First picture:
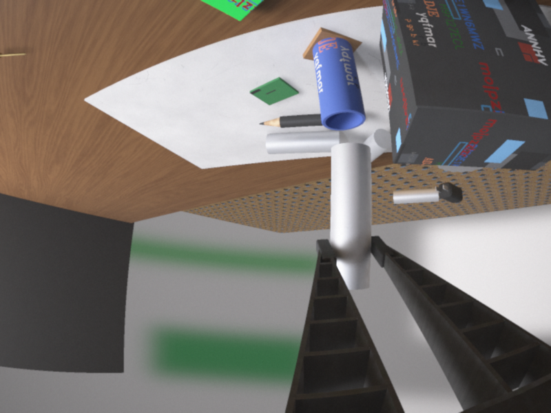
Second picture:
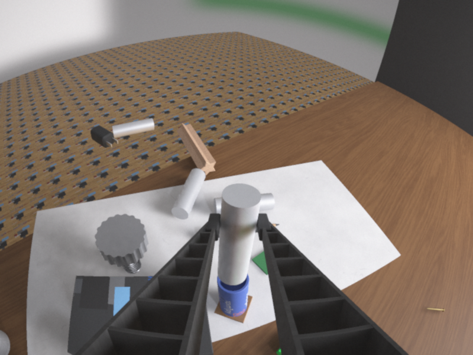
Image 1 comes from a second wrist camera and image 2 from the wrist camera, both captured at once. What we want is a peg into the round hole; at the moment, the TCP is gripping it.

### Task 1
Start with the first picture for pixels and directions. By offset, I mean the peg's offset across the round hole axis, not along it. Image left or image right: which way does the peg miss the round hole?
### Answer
Image right

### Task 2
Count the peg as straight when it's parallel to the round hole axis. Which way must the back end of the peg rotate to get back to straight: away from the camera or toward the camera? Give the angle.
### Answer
Toward the camera, 3.7°

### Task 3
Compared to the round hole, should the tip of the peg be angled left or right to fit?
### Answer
Left.

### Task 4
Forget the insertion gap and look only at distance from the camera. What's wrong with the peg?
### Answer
Too close to the camera.

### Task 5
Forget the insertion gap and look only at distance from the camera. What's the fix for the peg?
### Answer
Move it away from the camera.
